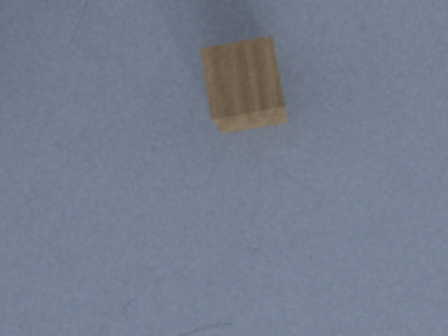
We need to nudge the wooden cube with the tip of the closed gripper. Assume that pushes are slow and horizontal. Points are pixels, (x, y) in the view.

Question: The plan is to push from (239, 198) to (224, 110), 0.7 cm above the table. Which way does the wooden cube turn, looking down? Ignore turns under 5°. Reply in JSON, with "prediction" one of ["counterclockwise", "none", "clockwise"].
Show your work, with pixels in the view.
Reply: In the view, it goes mostly up.
The center of mass is at (245, 87). Projected to the push's height, it's at (247, 92).
The push's line passes left of the center of mass.
Pushing up, left of the center of mass, turns it clockwise.
Answer: {"prediction": "clockwise"}
